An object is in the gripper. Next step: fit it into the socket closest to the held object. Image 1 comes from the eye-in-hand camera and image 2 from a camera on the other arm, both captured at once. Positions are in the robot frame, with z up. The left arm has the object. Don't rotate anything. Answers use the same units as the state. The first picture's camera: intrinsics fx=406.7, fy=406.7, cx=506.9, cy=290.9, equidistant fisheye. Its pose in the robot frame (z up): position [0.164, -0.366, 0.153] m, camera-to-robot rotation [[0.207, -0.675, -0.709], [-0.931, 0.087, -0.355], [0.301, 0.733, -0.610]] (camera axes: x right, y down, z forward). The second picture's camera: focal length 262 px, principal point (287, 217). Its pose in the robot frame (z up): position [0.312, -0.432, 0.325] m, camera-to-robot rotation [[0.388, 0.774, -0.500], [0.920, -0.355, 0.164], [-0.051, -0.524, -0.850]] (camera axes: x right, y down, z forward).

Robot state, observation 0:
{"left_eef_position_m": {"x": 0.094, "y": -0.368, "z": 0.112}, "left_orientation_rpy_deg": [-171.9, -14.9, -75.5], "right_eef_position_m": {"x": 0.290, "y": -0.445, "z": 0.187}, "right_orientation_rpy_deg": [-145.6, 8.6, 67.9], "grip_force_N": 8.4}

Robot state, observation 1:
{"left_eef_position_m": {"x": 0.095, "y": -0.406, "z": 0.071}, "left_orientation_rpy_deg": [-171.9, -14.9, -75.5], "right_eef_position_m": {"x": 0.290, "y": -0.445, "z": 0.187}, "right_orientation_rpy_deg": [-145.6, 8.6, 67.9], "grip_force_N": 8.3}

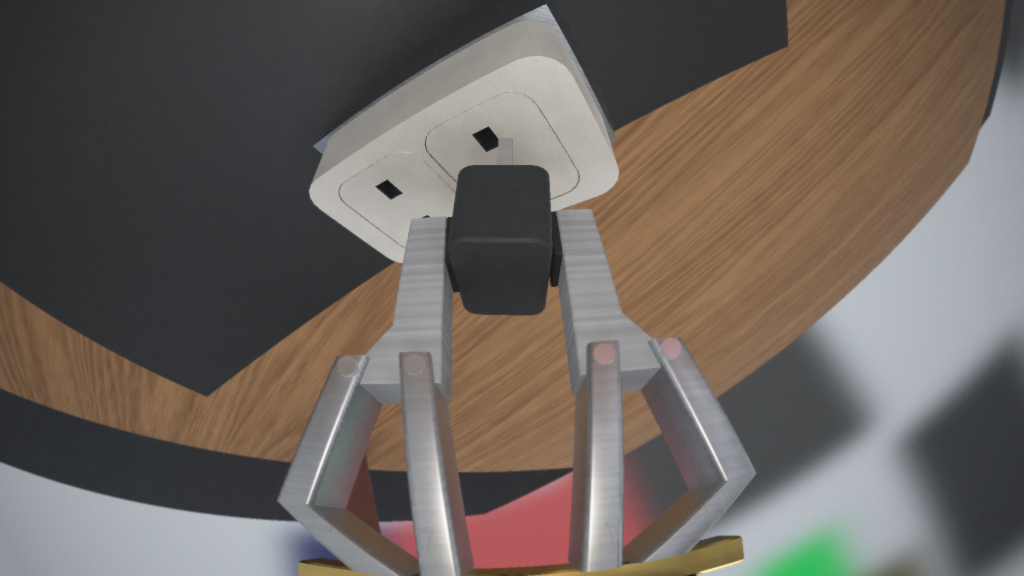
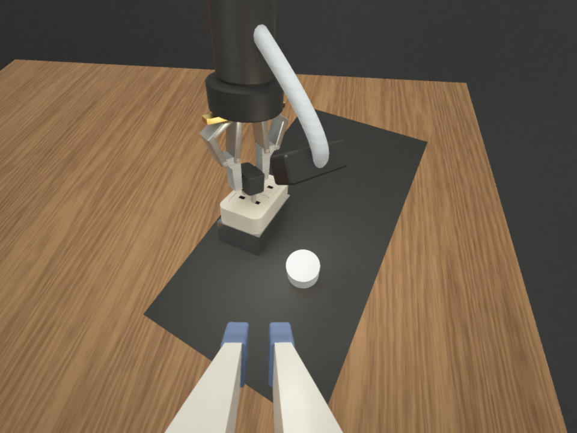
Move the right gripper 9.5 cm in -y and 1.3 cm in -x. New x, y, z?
{"x": 0.277, "y": -0.540, "z": 0.187}
